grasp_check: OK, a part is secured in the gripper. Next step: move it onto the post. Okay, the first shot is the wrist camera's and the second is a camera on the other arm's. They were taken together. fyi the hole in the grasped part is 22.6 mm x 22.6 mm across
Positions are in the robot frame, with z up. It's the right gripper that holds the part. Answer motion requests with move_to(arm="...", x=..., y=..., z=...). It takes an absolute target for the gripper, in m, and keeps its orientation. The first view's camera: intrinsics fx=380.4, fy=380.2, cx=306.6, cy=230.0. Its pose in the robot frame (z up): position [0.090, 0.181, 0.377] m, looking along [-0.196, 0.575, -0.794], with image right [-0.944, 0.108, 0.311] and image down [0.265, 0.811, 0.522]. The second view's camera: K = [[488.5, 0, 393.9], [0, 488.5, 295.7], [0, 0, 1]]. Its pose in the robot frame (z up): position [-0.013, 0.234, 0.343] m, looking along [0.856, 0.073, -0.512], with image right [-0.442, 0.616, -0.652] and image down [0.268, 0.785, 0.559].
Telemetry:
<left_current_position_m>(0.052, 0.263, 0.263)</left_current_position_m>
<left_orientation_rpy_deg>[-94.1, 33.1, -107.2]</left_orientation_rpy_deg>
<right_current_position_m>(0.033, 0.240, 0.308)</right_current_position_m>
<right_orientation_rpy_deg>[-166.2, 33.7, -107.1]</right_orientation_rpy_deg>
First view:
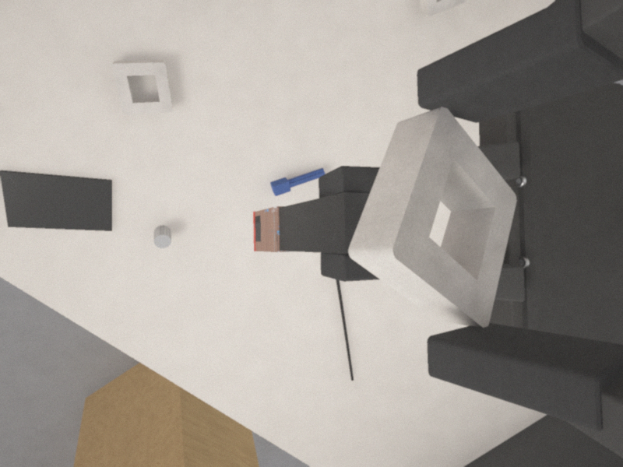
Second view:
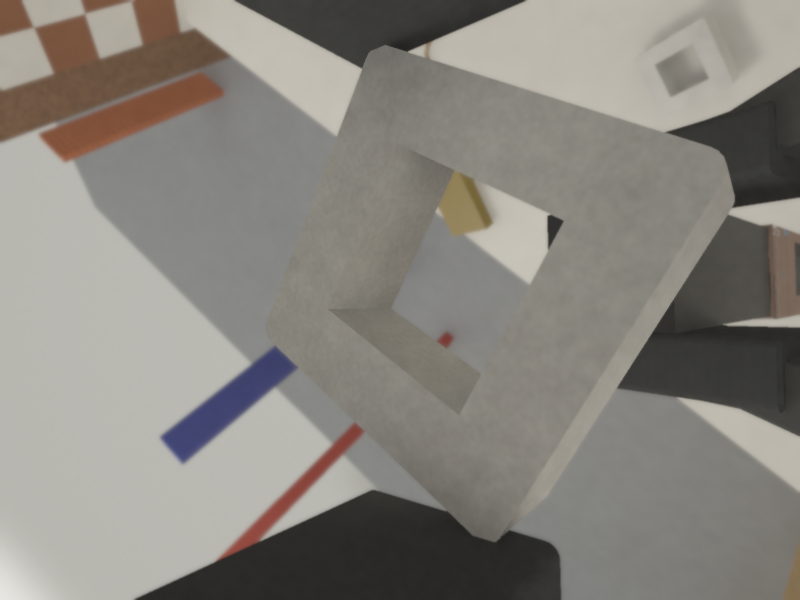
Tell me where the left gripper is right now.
(0.052, 0.263, 0.263)
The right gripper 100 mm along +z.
move_to(arm="right", x=0.033, y=0.240, z=0.408)
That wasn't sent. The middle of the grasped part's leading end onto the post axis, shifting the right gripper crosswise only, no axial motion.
move_to(arm="right", x=0.029, y=0.240, z=0.307)
